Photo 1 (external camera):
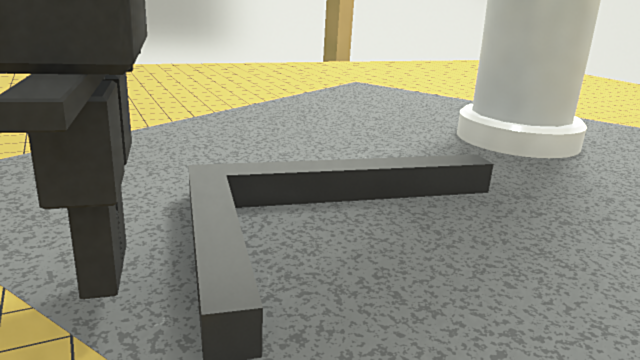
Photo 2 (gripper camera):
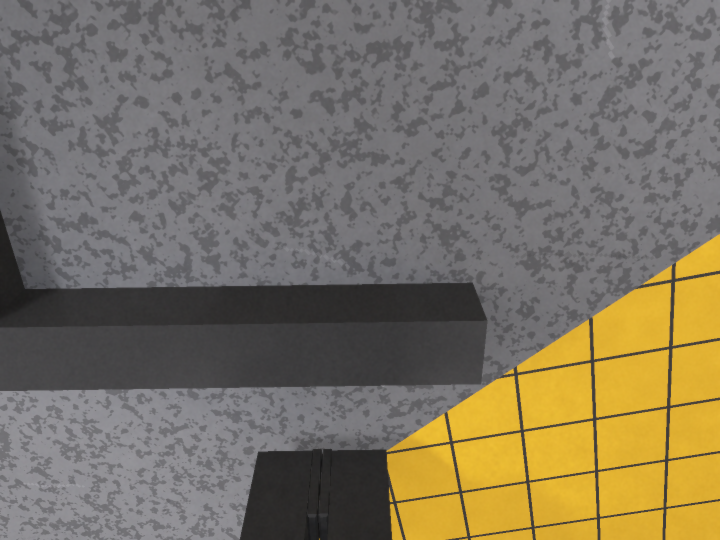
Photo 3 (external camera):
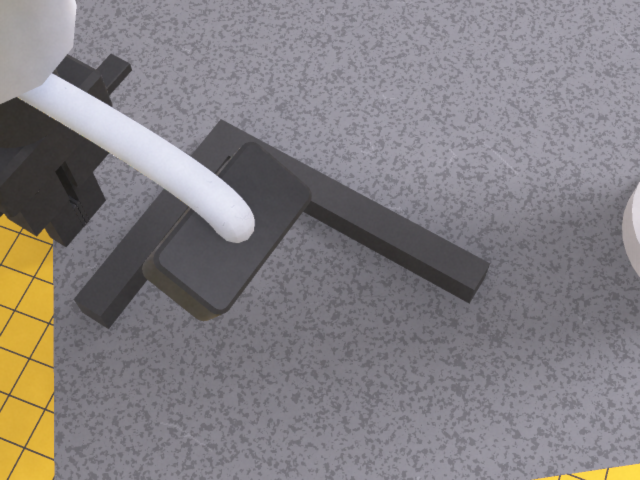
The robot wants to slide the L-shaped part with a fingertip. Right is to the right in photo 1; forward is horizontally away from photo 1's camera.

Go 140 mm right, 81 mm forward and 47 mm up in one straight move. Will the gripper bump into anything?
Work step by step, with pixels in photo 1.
Path of the gripper's tip: (105, 271) to (486, 98)
Height above the table: 11 mm to 58 mm
Nothing is in the way.
Answer: No.
